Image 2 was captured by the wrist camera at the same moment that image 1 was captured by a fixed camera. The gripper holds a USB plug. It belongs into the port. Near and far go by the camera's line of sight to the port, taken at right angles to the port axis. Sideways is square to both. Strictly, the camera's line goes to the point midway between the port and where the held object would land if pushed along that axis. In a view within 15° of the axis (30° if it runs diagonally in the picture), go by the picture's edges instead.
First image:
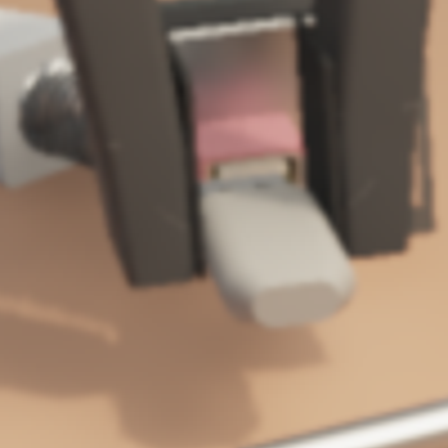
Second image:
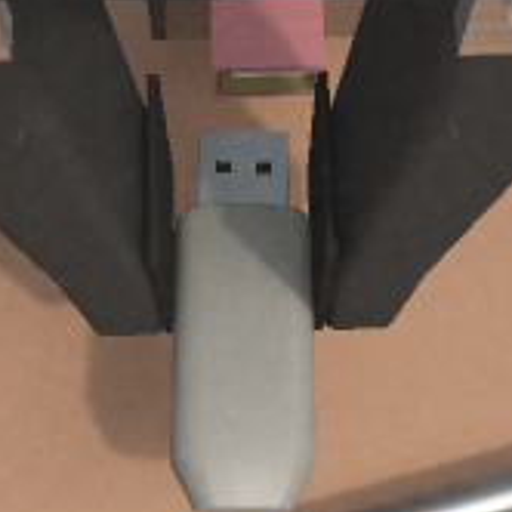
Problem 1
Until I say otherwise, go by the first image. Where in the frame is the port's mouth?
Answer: (254, 178)

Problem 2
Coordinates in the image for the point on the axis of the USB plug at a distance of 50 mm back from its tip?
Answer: (295, 301)

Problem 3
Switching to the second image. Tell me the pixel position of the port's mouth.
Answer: (268, 82)

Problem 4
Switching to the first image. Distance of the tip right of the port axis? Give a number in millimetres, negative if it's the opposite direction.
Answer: -2.7

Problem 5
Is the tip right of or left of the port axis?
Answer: left

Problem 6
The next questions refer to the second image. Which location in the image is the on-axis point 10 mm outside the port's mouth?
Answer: (270, 147)

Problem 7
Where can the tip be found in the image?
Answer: (243, 138)

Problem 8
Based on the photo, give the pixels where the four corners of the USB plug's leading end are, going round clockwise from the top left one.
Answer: (198, 129), (288, 129), (288, 146), (199, 146)

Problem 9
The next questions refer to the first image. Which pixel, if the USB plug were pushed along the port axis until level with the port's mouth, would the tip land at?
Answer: (228, 169)

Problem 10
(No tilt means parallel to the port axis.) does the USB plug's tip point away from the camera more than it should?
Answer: yes

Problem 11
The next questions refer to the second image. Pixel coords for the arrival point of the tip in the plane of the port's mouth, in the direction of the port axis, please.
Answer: (241, 75)

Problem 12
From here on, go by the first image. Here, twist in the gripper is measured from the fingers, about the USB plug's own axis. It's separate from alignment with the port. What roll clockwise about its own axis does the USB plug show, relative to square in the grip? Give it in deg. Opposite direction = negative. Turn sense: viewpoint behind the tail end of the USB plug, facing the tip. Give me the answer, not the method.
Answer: 0

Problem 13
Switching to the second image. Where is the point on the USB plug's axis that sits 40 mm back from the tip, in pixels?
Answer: (243, 423)

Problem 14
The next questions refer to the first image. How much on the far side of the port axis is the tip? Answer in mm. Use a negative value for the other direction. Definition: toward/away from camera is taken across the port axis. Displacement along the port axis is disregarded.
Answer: -3.2

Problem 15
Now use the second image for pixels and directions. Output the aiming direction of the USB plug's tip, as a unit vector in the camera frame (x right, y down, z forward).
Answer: [-0.03, -0.92, 0.38]

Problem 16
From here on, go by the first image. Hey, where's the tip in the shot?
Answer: (240, 191)

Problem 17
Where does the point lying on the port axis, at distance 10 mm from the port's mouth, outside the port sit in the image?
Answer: (267, 202)

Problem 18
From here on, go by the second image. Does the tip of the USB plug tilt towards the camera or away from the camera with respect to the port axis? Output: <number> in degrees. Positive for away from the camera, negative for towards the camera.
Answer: 3

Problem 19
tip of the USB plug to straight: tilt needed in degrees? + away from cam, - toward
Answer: -3°
